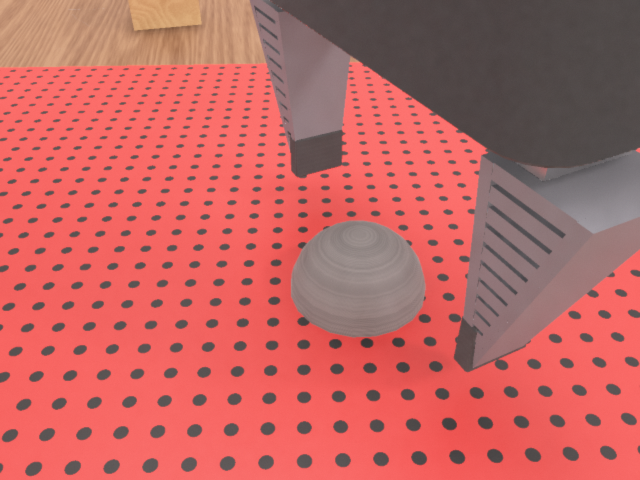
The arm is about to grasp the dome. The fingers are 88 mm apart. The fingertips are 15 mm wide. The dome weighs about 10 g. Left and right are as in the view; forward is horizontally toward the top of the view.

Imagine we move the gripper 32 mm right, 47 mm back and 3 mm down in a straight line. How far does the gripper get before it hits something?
About 31 mm
